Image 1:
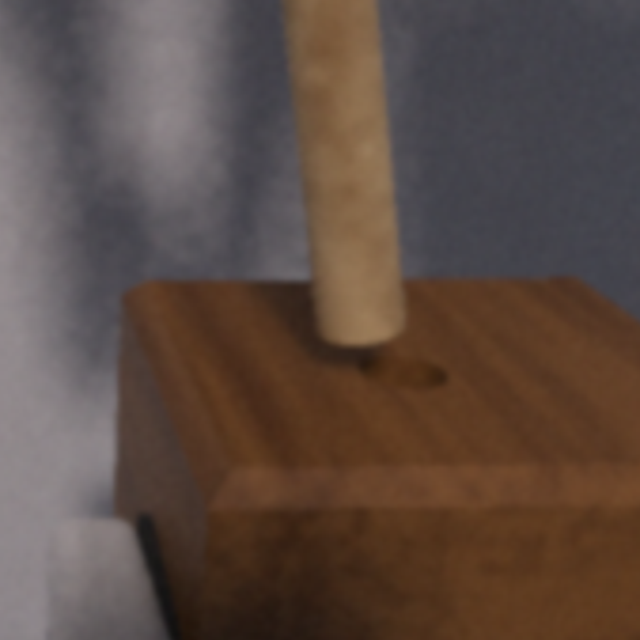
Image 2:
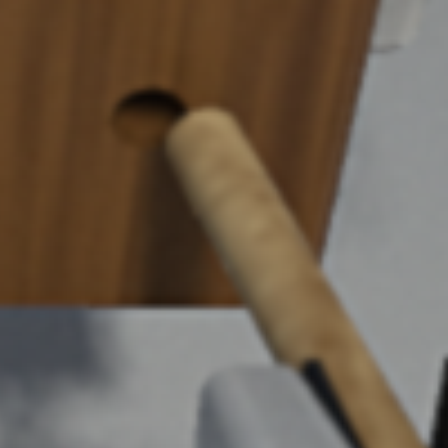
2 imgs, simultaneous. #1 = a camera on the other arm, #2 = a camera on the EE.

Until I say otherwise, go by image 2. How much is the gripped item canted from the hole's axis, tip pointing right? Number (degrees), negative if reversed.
-10
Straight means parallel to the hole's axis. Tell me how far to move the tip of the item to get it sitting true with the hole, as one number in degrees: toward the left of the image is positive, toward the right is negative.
-10°
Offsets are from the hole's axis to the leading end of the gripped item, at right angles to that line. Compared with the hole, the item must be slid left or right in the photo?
Left
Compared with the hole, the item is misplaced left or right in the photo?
Right
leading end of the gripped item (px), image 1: (361, 332)
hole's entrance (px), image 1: (403, 372)
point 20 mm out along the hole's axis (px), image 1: (434, 74)
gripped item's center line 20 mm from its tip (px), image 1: (331, 31)
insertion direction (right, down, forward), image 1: [0.00, 0.95, 0.31]
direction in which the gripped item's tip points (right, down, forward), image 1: [0.18, 0.93, 0.31]
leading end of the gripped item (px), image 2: (200, 137)
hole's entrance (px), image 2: (149, 118)
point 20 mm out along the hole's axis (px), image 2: (188, 301)
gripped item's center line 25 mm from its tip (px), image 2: (334, 380)
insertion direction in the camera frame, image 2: [0.03, -0.59, 0.81]
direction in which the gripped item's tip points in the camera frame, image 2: [-0.15, -0.58, 0.80]
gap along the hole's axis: 3 mm
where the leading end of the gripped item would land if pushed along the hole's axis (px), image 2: (194, 111)
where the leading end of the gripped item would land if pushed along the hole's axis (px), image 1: (357, 376)
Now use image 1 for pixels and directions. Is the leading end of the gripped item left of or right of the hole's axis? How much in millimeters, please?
left, 3 mm
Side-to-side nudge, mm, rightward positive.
3 mm
